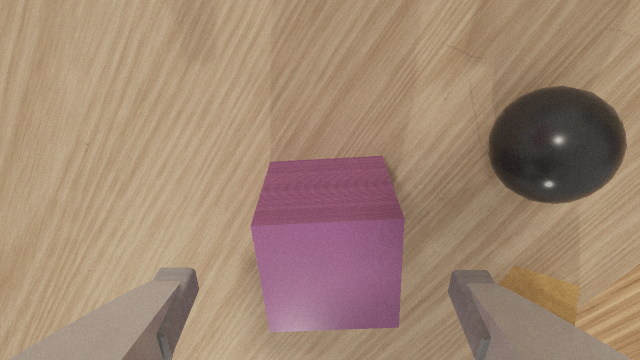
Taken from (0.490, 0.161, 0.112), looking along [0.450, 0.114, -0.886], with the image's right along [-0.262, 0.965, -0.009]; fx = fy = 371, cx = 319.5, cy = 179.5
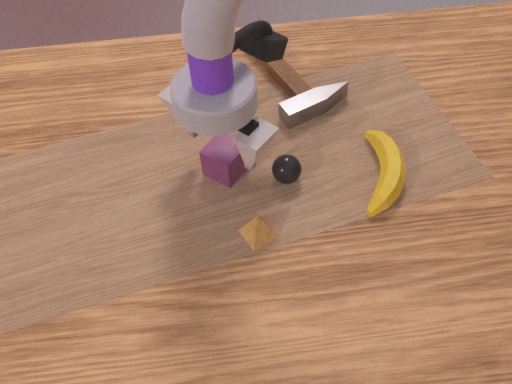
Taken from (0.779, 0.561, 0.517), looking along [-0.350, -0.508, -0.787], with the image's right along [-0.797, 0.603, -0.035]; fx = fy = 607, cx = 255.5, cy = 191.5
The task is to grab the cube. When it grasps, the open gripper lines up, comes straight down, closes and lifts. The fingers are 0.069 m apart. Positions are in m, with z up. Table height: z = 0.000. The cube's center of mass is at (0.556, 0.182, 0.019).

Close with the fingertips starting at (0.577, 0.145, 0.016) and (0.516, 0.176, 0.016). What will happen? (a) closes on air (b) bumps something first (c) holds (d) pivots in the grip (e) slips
e
